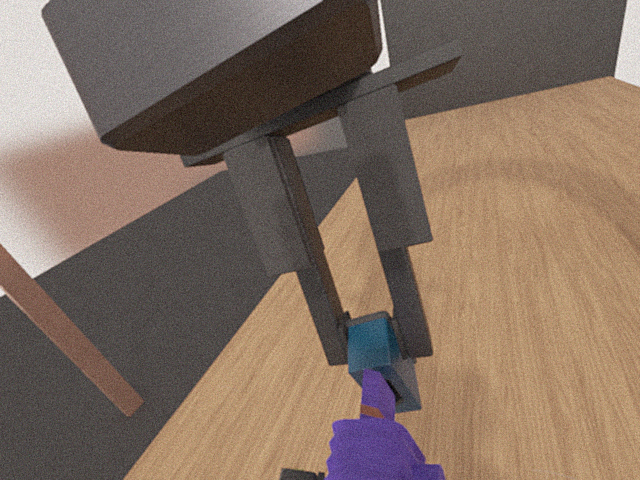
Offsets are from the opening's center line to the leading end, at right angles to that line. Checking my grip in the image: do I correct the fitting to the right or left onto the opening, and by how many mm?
Right, 2.1 mm
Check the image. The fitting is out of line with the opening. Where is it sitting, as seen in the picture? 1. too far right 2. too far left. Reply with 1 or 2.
2
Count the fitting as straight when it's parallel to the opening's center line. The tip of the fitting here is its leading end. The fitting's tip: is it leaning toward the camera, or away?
away
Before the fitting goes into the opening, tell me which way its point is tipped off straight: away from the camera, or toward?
Away
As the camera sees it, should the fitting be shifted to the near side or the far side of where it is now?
the far side
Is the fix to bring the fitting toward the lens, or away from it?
Away from the lens, 14.2 mm.
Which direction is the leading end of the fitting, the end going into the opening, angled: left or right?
right
